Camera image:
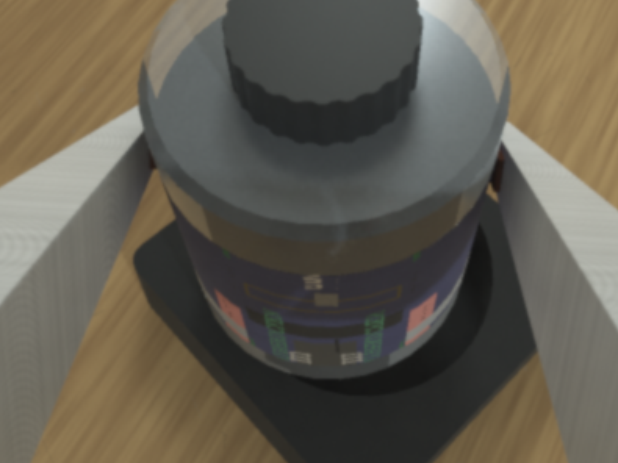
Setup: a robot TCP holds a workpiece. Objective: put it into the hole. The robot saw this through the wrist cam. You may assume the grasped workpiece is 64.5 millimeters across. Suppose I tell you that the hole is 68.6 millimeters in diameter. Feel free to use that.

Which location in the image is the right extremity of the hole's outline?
(492, 280)
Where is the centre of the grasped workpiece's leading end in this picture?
(331, 250)
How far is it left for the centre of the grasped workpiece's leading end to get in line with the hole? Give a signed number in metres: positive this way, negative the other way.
-0.0079
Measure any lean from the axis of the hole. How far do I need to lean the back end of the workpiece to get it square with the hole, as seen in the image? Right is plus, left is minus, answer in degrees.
3.2°
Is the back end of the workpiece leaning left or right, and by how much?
Left, 3.2°
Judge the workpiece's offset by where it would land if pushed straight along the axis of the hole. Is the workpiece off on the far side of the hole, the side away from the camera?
No
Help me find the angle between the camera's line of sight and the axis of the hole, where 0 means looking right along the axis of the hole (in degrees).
23.9°
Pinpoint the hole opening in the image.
(361, 263)
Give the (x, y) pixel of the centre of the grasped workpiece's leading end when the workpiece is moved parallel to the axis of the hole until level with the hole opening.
(330, 270)
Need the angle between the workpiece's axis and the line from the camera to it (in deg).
24.8°
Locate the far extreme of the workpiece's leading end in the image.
(346, 147)
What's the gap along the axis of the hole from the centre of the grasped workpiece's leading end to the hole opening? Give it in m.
0.0121 m
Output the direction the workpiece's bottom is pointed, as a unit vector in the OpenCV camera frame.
[0.00, 0.54, 0.84]
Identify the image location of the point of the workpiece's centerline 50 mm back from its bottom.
(327, 143)
